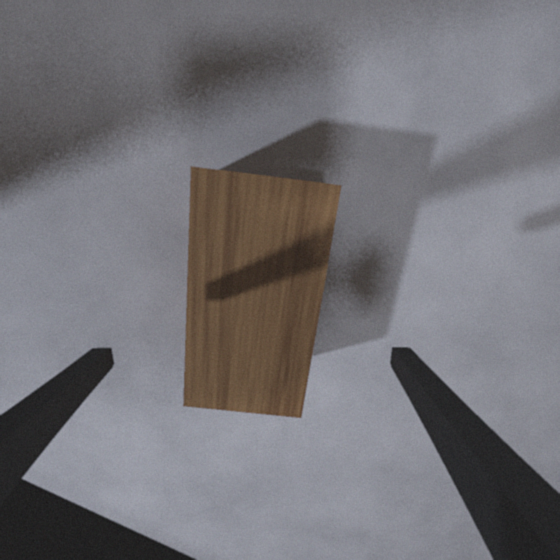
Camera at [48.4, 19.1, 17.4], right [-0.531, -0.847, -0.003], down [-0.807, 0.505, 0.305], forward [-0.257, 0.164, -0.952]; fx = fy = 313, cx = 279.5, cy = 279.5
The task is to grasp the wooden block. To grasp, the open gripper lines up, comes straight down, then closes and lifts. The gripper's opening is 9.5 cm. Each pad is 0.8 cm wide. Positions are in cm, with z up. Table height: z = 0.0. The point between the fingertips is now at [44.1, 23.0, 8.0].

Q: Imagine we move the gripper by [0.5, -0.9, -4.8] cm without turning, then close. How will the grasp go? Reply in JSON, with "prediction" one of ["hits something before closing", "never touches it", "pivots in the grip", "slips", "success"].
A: {"prediction": "success"}

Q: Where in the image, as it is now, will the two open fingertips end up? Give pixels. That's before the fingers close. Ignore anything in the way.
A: [171, 286] and [369, 285]

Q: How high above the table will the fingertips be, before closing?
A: 3.1 cm
